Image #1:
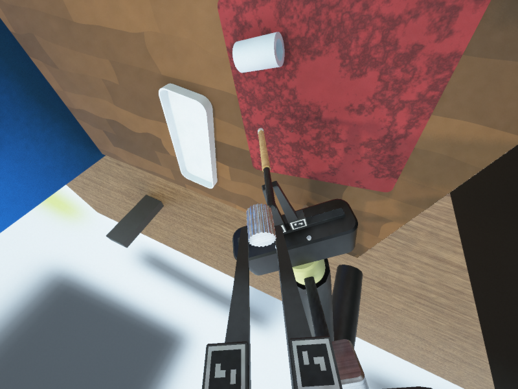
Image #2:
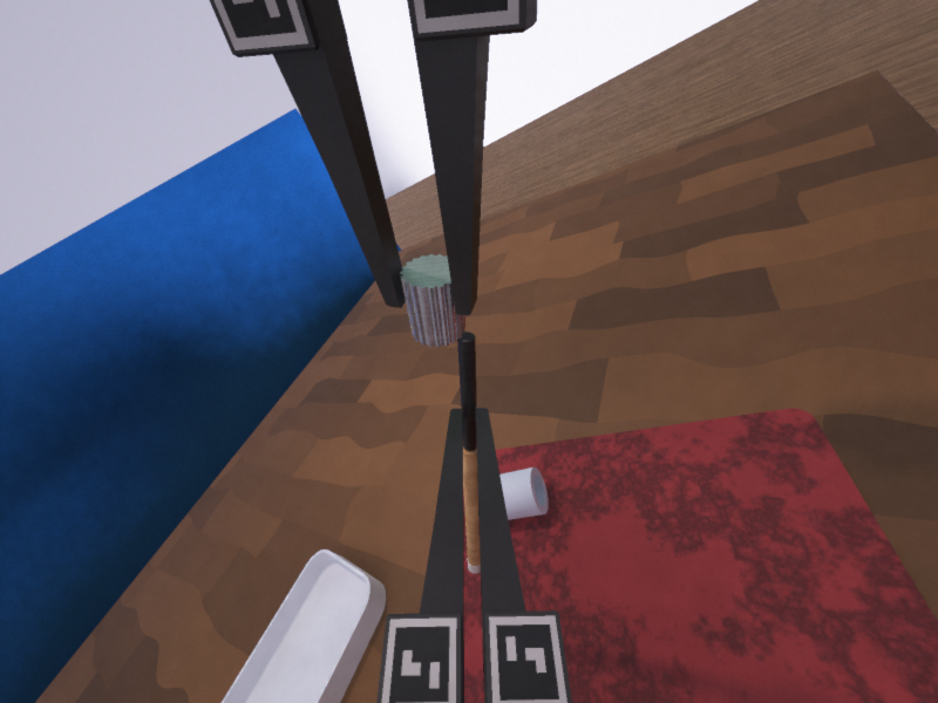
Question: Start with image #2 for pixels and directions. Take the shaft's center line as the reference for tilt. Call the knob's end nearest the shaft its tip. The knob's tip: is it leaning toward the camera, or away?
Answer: away
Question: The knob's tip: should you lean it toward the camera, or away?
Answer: toward
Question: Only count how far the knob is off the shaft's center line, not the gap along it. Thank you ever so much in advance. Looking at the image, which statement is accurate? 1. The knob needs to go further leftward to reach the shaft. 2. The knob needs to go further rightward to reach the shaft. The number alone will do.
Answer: 2
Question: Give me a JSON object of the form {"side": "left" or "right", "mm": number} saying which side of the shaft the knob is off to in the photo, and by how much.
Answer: {"side": "left", "mm": 8}
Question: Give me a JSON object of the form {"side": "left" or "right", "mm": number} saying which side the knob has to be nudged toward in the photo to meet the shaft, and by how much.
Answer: {"side": "right", "mm": 8}
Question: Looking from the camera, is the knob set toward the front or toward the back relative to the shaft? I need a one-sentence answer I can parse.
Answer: It is set toward the back.
